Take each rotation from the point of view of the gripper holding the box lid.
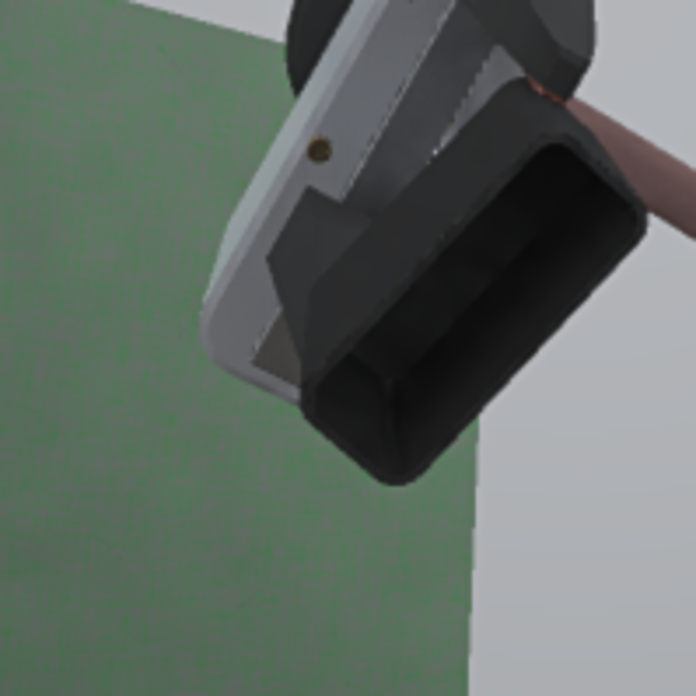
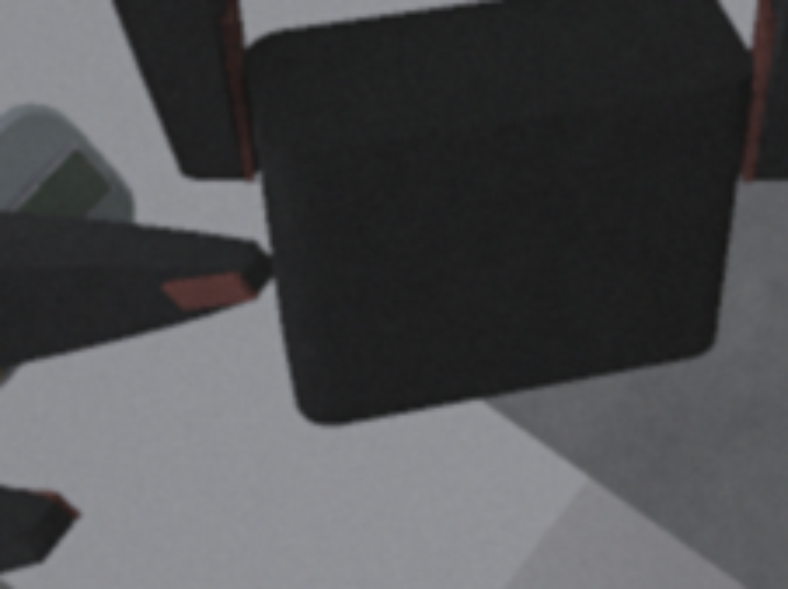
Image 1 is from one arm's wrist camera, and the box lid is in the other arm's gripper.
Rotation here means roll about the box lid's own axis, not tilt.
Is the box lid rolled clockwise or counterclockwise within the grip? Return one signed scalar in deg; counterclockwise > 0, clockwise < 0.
14
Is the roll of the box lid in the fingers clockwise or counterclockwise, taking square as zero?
Counterclockwise
